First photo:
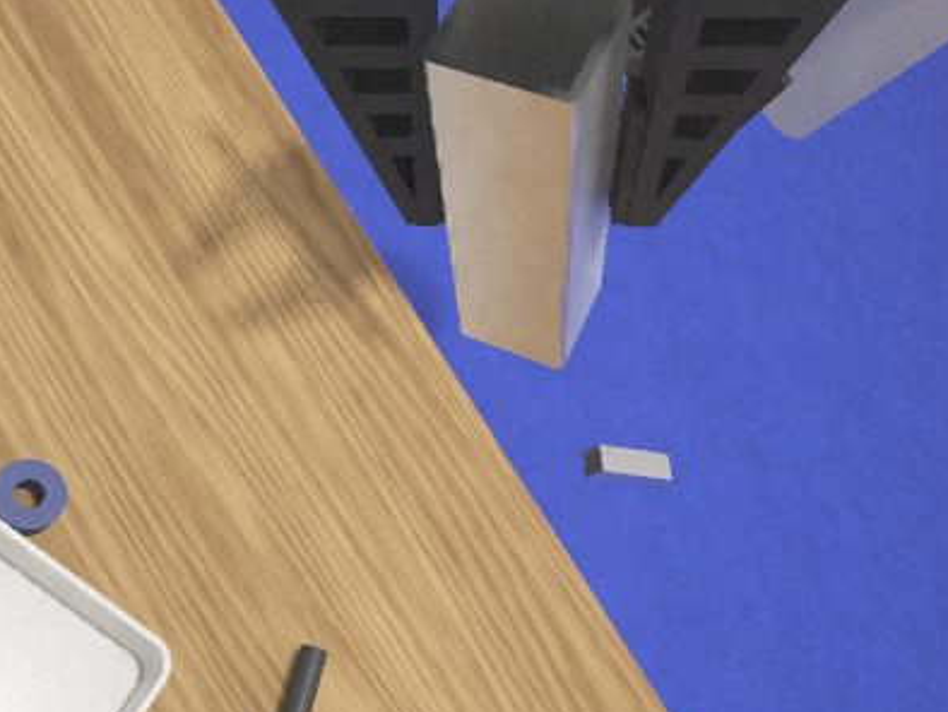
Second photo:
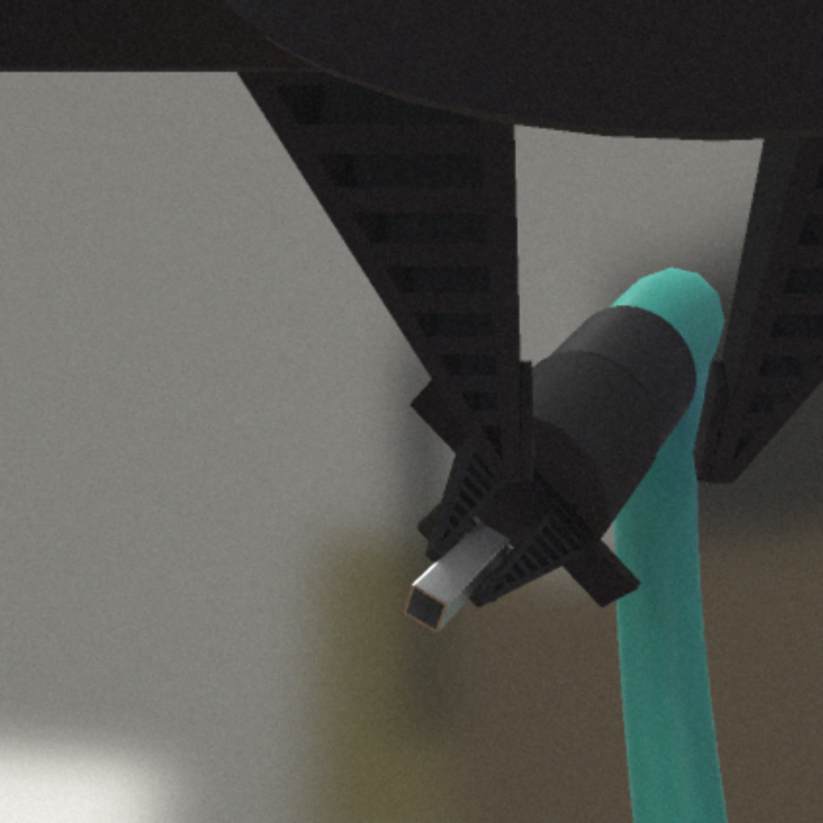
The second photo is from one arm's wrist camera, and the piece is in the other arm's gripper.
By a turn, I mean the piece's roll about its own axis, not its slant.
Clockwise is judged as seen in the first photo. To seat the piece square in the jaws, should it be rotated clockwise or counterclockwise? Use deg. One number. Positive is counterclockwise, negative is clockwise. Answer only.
24
